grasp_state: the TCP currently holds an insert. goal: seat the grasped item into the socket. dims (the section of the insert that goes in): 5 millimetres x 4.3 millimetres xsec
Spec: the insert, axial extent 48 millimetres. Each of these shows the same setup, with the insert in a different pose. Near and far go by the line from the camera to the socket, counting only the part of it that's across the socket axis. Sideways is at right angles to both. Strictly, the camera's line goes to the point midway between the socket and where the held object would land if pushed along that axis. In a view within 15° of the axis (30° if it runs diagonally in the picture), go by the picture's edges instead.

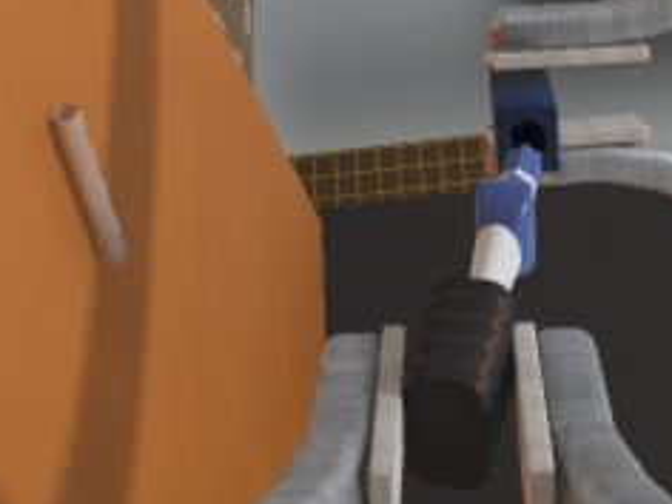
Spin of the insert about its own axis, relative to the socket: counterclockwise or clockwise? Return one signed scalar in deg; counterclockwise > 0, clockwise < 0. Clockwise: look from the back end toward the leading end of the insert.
-1
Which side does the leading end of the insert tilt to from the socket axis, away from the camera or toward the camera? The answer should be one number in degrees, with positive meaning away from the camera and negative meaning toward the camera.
-9
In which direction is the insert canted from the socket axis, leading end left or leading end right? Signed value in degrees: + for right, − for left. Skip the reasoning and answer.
15
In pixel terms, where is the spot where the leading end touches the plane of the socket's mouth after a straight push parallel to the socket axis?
(519, 129)

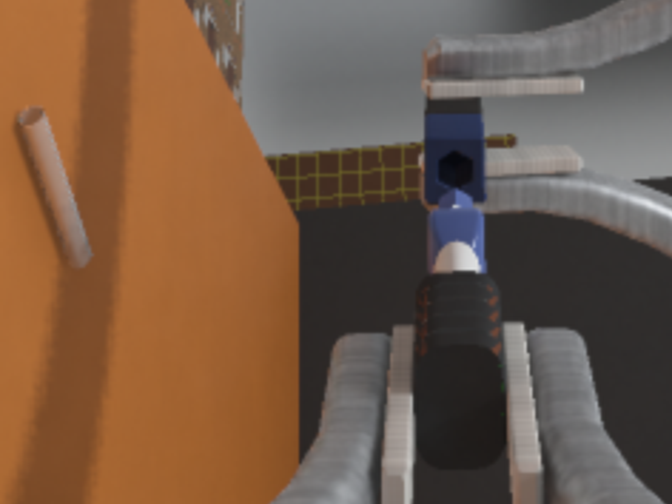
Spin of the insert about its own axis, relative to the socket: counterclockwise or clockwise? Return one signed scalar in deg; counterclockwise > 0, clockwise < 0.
0
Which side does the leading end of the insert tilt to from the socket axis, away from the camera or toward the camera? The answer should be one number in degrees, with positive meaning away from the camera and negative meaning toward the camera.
0
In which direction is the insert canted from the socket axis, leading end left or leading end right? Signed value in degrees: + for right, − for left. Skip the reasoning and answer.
0
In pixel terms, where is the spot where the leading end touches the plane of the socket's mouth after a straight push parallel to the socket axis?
(454, 170)

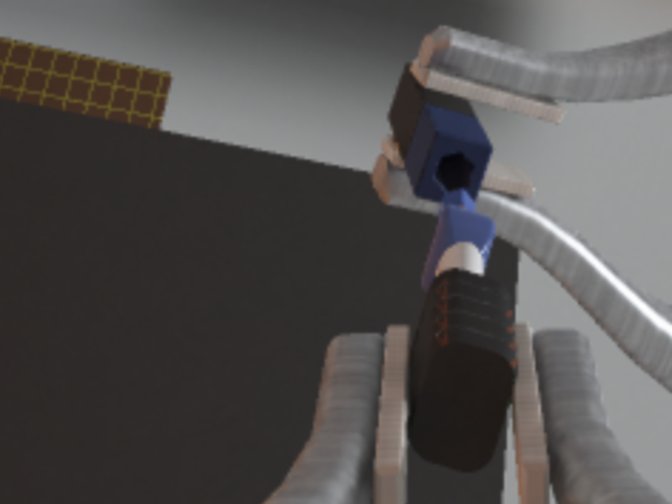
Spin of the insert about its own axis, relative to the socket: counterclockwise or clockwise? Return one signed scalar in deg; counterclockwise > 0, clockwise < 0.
2
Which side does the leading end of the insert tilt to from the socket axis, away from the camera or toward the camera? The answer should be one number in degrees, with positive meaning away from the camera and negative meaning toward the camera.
7
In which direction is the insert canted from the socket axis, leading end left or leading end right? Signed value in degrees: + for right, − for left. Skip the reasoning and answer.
8
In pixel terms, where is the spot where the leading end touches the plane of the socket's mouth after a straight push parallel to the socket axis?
(449, 187)

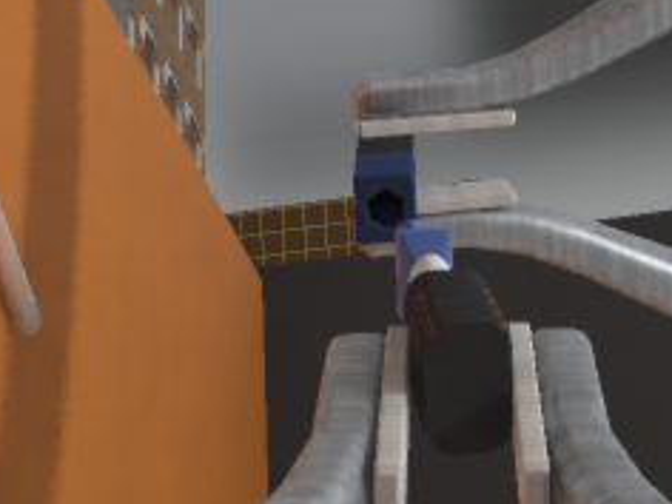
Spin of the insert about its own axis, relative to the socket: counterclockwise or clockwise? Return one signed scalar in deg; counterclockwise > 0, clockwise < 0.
-2
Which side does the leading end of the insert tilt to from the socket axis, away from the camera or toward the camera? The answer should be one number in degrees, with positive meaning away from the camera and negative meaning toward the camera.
5
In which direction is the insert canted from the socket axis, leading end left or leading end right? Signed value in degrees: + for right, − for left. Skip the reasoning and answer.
-6
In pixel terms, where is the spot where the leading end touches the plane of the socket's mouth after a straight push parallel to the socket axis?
(409, 202)

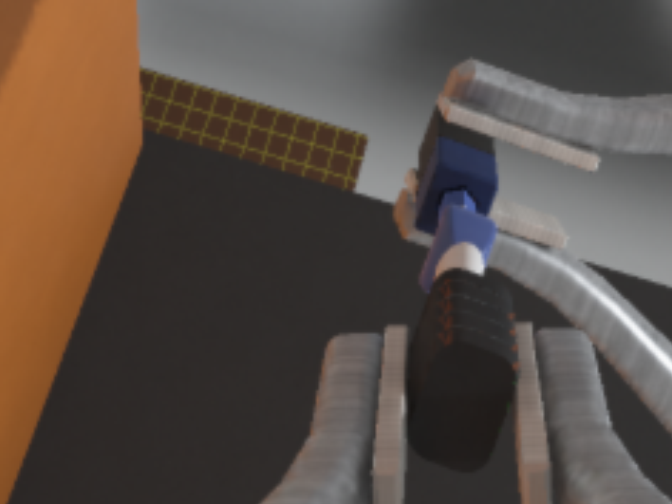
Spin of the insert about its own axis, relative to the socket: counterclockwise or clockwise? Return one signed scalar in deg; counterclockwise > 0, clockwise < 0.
0
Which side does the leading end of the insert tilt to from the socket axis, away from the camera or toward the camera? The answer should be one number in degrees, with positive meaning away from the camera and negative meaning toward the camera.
0
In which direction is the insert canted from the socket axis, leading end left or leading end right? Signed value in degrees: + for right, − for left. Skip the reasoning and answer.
0
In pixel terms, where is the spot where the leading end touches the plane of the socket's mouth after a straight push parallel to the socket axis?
(457, 206)

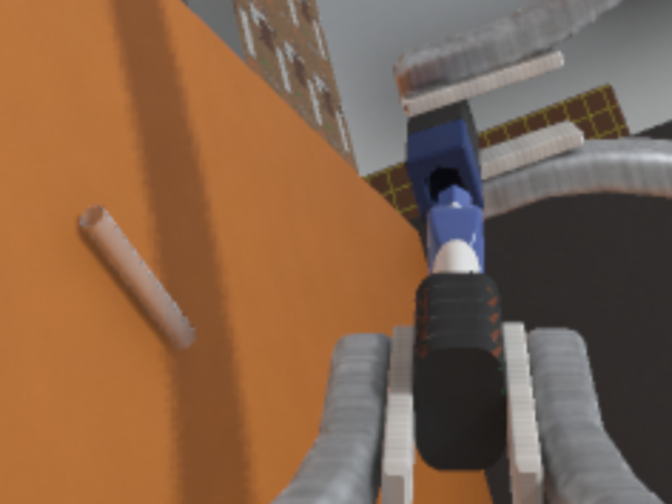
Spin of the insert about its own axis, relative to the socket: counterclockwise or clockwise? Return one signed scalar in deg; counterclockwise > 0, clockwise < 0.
-16
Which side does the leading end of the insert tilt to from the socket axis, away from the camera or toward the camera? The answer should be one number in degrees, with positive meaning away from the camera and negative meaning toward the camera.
0
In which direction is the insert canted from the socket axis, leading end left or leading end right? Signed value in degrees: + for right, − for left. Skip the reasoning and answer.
0
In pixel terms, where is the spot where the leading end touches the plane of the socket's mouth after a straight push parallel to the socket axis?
(453, 185)

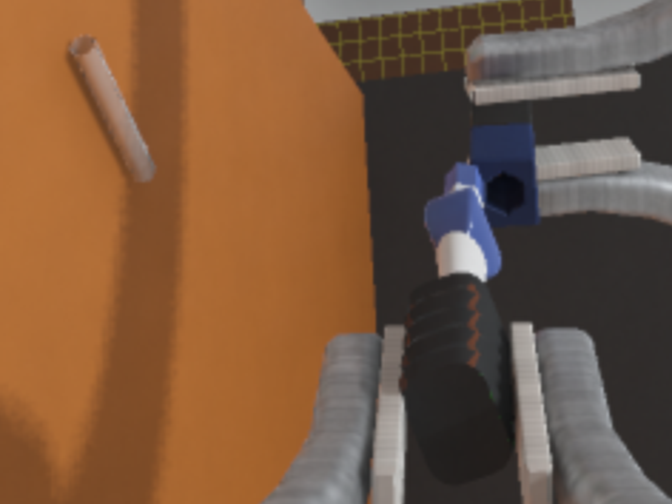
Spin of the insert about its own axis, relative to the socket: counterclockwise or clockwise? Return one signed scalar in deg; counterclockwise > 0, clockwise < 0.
17
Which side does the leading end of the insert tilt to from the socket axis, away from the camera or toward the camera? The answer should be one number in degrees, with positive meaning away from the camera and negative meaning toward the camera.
0
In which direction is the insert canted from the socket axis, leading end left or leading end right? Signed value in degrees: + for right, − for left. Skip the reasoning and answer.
0
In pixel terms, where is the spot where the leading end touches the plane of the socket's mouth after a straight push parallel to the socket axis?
(464, 178)

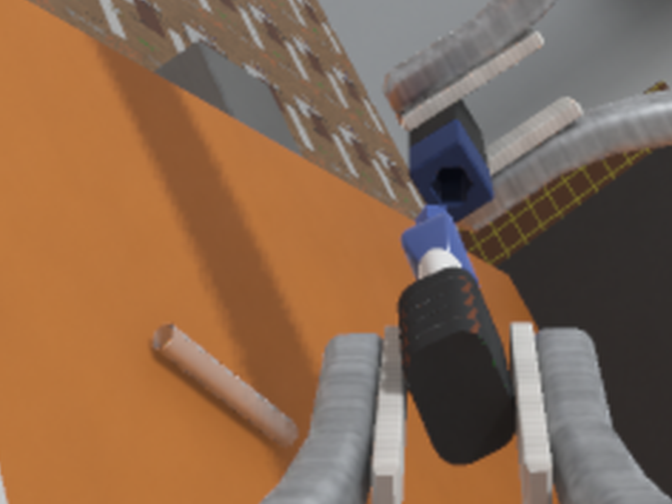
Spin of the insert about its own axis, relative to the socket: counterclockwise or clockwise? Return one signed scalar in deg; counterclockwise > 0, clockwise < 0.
-8
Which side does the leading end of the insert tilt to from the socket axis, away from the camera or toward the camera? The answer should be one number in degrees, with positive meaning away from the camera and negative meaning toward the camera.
2
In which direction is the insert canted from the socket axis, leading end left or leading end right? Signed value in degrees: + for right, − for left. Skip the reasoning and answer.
-2
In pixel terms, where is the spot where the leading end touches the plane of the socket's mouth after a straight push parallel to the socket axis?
(431, 198)
